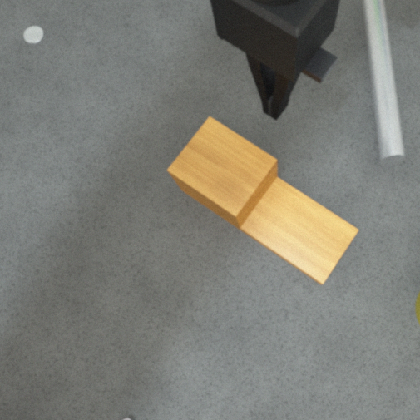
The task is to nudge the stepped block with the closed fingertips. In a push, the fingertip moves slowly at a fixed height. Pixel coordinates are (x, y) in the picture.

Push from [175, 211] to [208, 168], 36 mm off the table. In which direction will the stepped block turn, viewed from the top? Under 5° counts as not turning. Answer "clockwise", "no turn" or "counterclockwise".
clockwise
